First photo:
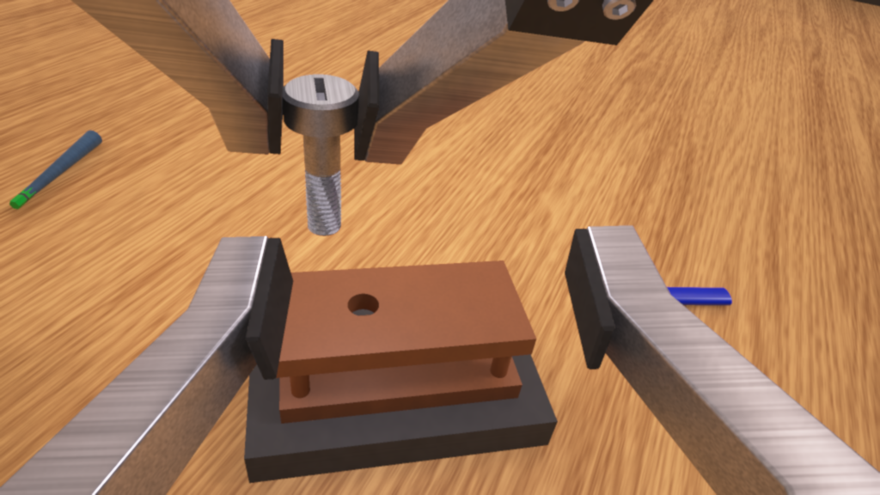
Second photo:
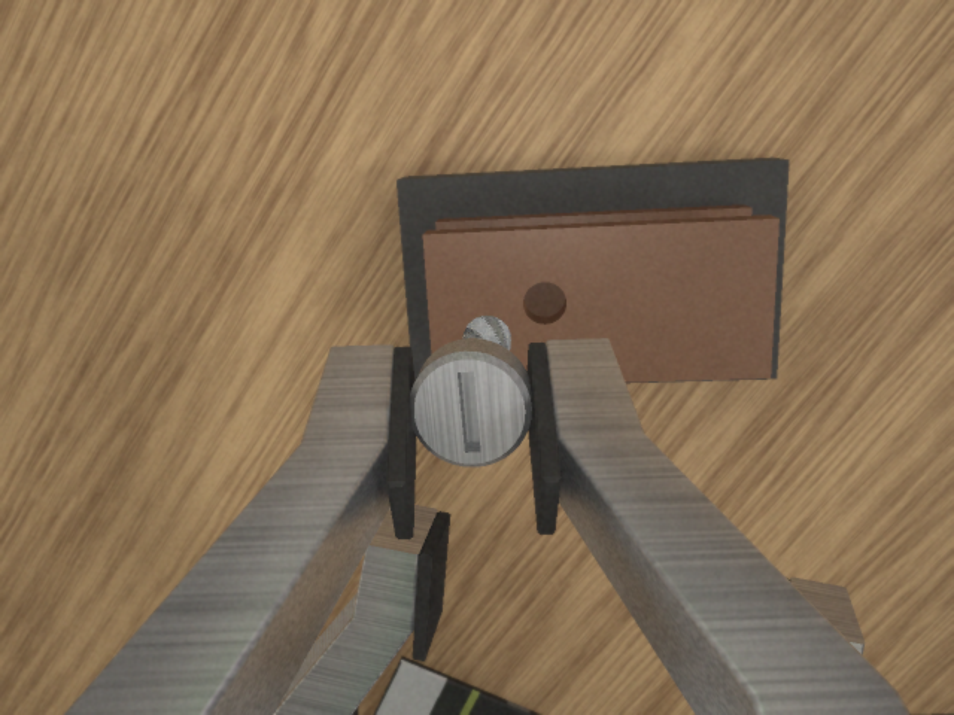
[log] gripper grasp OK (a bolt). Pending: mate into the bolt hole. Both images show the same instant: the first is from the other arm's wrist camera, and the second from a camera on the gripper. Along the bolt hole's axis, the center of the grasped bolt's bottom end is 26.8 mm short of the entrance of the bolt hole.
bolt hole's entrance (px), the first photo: [363, 304]
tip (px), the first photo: [324, 226]
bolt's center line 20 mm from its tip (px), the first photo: [322, 153]
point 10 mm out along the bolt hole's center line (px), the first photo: [364, 277]
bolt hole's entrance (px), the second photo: [544, 303]
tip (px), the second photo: [487, 337]
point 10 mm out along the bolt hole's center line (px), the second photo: [545, 315]
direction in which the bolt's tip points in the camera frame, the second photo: [0.08, -0.29, 0.96]
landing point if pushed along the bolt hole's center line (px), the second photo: [495, 302]
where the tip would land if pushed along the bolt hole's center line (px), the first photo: [327, 305]

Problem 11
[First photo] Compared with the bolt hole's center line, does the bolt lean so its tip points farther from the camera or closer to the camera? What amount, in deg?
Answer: 0 degrees

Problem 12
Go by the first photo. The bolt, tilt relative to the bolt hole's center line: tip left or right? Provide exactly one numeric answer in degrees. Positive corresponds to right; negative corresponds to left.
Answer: 0

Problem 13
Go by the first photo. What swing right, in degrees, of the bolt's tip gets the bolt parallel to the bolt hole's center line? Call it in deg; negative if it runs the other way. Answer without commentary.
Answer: 0

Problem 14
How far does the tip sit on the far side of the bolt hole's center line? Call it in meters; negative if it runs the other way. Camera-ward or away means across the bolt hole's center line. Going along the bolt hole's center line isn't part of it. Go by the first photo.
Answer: -0.0001

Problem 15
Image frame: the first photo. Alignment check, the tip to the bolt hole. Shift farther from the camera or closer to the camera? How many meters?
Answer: 0.0001 m farther

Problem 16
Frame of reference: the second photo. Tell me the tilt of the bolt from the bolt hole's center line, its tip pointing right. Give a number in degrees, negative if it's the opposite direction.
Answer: 0
